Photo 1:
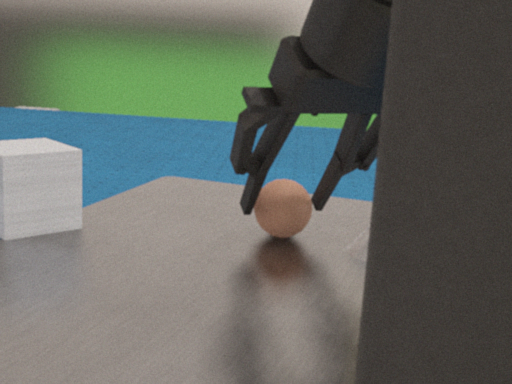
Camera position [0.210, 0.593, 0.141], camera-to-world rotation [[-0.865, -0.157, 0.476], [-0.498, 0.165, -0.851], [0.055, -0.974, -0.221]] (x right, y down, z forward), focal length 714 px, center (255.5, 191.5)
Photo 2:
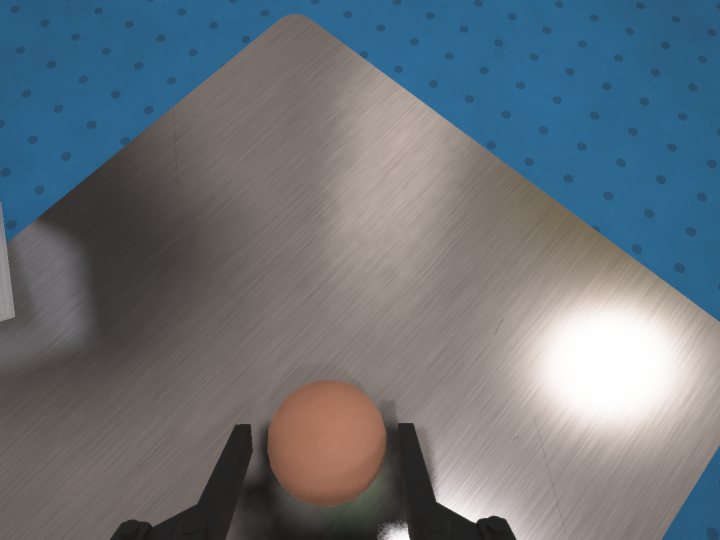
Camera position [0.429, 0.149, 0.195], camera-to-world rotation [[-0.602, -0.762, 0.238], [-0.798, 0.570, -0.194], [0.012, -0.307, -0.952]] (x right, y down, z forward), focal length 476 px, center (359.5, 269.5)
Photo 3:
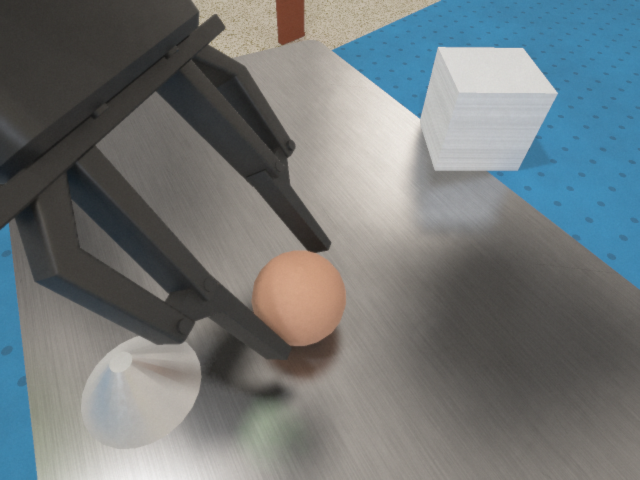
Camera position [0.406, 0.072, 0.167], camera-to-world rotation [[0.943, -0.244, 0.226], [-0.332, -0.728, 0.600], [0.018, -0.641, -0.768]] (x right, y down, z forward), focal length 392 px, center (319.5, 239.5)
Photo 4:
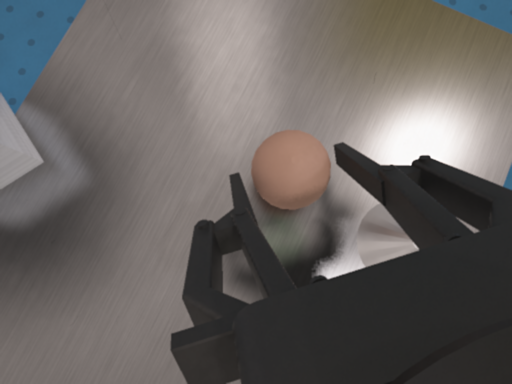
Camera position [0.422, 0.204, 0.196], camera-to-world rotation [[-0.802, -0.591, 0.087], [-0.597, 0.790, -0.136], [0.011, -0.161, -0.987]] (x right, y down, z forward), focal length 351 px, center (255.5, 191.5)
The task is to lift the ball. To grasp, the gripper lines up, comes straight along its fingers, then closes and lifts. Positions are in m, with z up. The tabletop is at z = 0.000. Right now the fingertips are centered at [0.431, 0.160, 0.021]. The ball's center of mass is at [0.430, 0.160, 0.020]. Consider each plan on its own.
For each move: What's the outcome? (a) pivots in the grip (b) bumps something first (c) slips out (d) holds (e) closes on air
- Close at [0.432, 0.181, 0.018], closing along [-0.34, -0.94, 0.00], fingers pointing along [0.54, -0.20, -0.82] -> b
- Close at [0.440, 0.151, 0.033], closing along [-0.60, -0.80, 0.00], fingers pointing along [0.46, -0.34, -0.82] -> c
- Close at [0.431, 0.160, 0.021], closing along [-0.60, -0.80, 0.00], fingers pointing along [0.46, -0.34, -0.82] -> d
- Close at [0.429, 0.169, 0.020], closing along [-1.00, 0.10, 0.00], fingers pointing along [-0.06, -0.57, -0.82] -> d
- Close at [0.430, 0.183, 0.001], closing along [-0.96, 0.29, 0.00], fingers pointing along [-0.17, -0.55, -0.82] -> b
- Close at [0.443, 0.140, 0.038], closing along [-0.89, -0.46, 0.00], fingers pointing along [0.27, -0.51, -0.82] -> e
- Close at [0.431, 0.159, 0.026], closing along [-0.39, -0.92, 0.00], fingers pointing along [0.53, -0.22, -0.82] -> d
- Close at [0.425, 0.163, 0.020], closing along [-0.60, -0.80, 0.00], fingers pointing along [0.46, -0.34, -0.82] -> d
